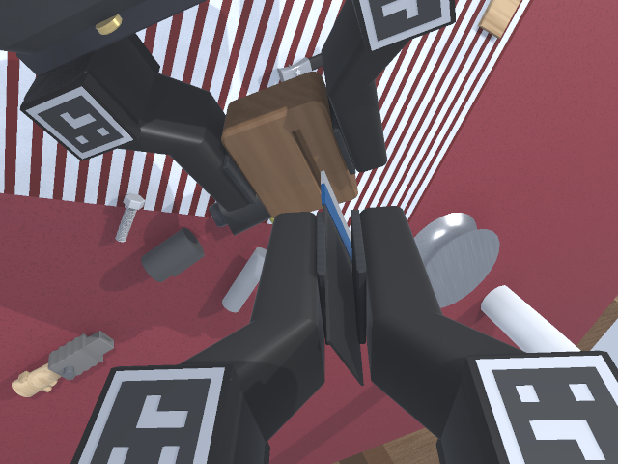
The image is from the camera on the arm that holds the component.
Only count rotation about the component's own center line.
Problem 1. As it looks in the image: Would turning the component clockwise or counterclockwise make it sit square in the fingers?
clockwise
